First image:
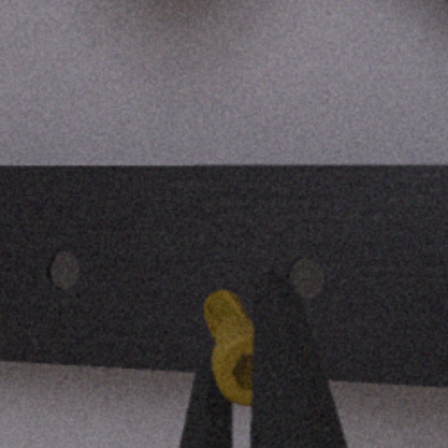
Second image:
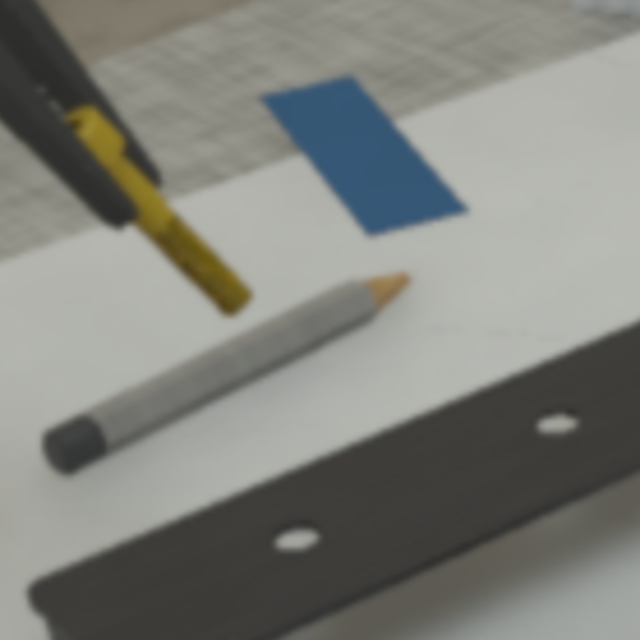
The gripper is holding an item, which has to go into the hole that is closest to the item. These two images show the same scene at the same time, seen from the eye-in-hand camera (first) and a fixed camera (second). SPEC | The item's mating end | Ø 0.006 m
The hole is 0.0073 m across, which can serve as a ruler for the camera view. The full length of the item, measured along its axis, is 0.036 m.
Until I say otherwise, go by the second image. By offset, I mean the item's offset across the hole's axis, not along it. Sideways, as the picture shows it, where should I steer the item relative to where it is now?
Further right
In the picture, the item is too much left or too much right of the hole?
Too much left
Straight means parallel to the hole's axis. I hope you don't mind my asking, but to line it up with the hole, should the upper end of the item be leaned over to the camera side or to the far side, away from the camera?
Far side
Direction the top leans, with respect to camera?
Toward the camera.
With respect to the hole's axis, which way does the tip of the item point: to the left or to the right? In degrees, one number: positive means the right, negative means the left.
31
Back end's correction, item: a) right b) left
a
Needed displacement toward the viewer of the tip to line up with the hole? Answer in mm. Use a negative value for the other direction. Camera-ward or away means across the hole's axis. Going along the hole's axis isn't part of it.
2.5
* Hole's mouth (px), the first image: [305, 277]
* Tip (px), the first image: [222, 308]
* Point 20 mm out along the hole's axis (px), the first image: [263, 282]
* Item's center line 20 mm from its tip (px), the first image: [237, 340]
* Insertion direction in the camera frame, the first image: [0.39, 0.19, 0.90]
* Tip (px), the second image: [238, 303]
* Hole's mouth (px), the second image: [296, 535]
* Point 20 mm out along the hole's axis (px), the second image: [276, 423]
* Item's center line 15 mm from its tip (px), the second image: [170, 234]
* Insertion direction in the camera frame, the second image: [0.07, 0.76, 0.64]
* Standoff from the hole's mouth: 39.2 mm
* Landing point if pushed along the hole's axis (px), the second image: [280, 529]
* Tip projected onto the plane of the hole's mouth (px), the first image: [310, 296]
